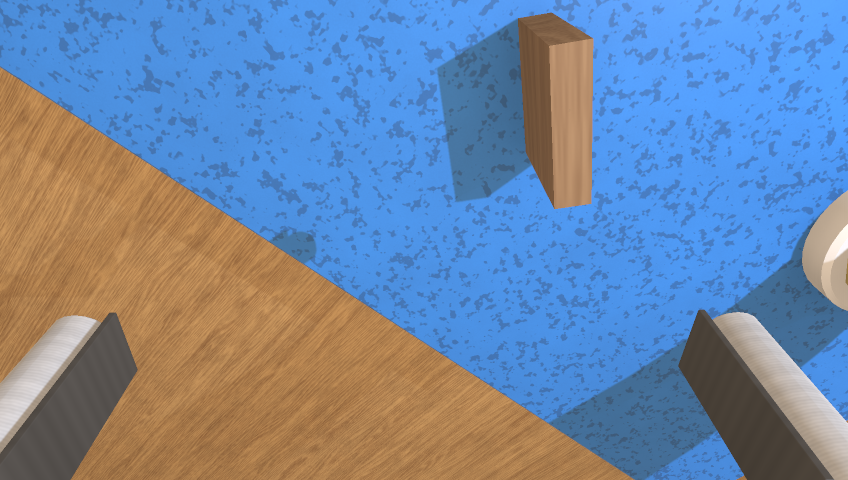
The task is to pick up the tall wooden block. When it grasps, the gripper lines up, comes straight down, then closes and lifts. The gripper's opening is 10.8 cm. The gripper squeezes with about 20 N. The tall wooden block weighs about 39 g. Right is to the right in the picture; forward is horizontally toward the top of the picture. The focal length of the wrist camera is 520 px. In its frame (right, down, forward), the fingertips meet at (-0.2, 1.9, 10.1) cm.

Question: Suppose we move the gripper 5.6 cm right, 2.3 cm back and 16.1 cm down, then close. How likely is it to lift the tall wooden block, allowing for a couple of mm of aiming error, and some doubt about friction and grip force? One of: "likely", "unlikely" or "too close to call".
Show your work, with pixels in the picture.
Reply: Open fingertips: (415, 145) and (638, 145)
Their height above the table: 1.8 cm
Way in: clear.
The fingers overlap it by 4.5 cm from their tips.
Width at the pads: 1.4 cm
Once gripped, the pads press on it head-on.
Weight: about 39 g
Center of mass: (552, 106), 2.4 cm horizontally from the middle of where it's gripped
The pads can hold that.
Answer: likely
